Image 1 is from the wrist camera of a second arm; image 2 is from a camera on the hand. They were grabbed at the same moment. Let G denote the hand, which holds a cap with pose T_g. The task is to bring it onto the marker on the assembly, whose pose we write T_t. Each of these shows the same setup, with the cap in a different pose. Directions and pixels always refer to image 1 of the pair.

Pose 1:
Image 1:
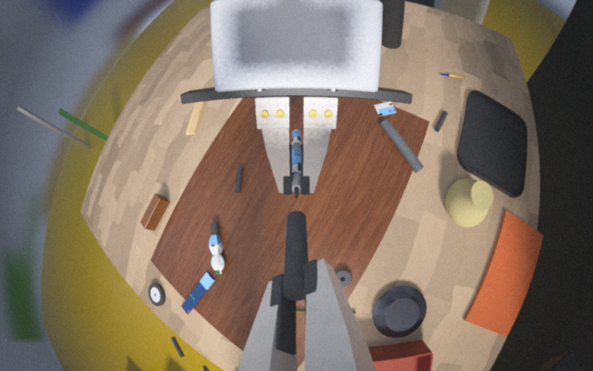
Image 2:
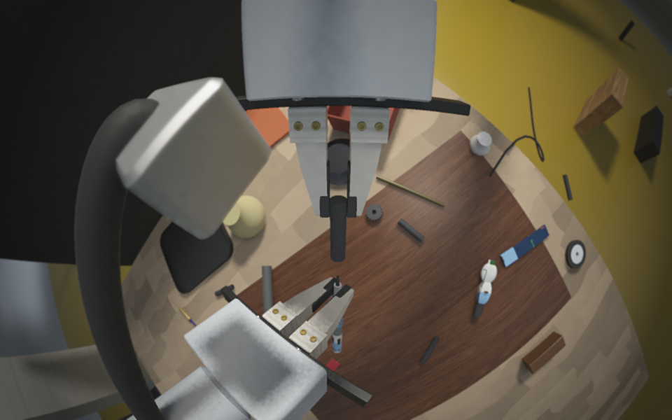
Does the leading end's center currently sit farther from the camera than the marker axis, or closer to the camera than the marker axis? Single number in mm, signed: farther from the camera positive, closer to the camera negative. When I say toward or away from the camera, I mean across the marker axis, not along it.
0.0

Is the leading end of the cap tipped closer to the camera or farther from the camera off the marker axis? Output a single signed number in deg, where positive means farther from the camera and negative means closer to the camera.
0

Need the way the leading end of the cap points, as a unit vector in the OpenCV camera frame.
[0.00, -0.50, 0.86]

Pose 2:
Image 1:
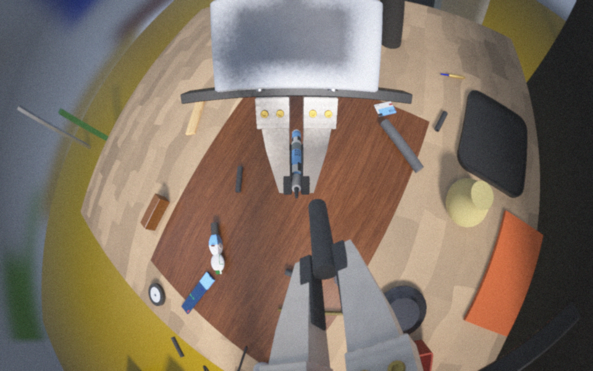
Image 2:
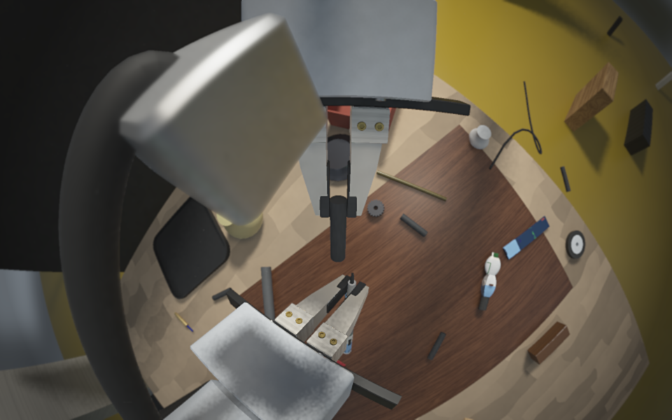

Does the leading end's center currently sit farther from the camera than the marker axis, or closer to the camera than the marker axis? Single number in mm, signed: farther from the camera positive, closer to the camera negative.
-0.2

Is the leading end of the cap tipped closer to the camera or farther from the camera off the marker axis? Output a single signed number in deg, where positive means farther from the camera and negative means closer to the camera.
0

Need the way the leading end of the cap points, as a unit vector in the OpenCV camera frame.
[0.00, -0.50, 0.86]

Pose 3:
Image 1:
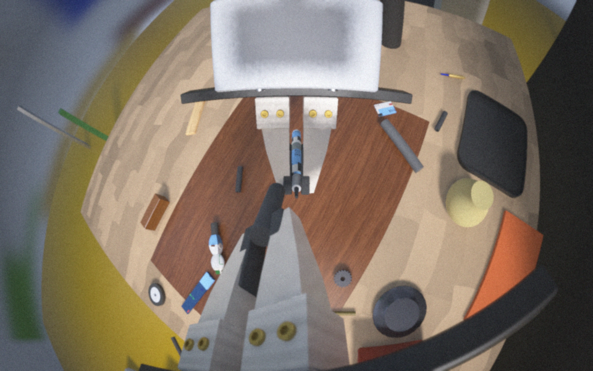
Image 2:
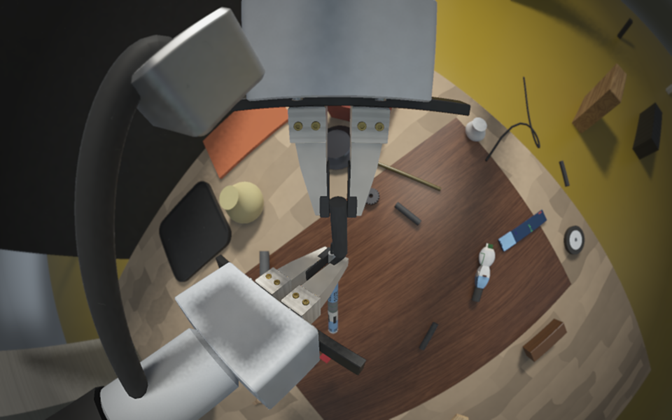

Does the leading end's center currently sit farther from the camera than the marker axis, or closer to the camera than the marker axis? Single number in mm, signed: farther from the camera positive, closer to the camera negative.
-4.4

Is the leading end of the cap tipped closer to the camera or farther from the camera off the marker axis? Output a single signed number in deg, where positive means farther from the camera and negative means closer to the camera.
8

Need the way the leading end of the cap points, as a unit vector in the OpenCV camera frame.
[0.05, -0.38, 0.92]

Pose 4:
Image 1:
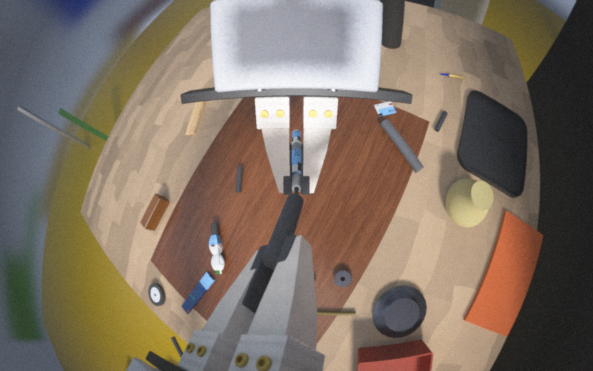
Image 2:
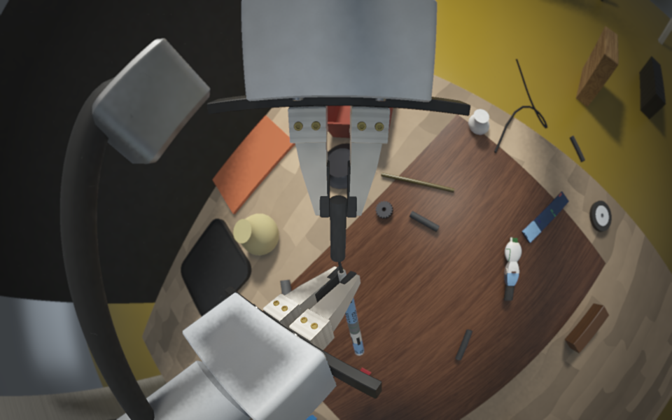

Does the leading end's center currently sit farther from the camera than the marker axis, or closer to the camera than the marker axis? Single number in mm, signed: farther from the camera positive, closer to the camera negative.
-1.1

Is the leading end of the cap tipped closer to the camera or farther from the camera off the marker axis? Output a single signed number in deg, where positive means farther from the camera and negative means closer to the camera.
-2

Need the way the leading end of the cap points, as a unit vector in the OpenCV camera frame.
[0.20, -0.52, 0.83]

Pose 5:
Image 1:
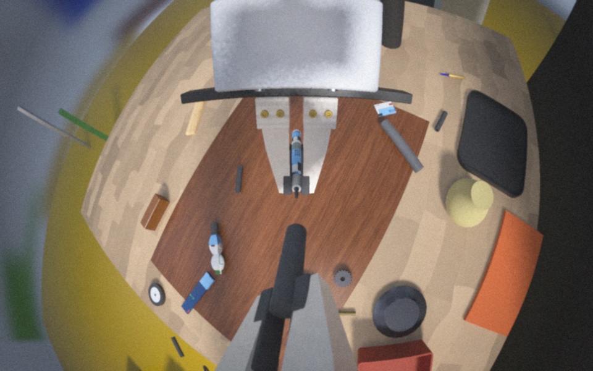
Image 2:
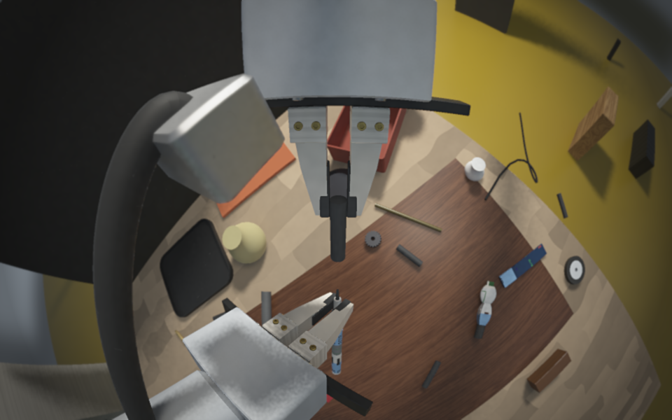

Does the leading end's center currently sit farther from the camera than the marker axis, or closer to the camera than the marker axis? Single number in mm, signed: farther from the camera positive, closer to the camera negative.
0.0

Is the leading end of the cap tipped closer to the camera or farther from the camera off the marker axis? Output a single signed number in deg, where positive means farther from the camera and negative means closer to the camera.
7

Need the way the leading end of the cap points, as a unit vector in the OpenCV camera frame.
[0.09, -0.39, 0.92]

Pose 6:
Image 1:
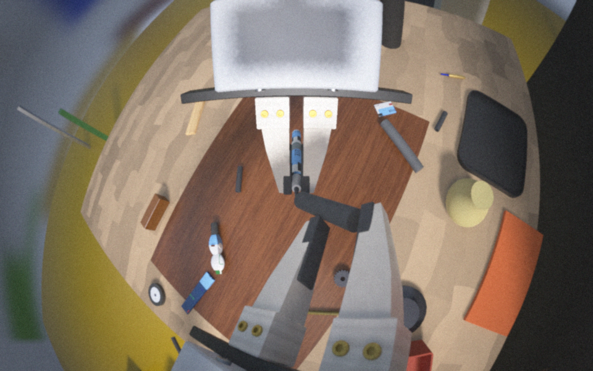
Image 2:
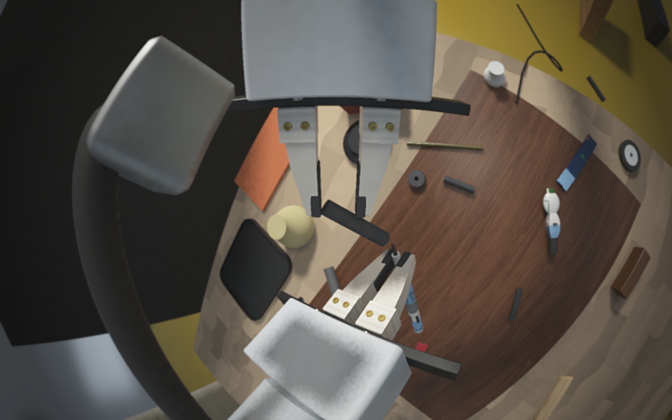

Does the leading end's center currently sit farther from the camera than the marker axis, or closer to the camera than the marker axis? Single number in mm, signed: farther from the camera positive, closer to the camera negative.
-1.9

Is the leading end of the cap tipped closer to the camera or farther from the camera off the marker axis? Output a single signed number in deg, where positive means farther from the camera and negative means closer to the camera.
22

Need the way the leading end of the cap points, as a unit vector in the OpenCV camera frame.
[-0.46, -0.12, 0.88]
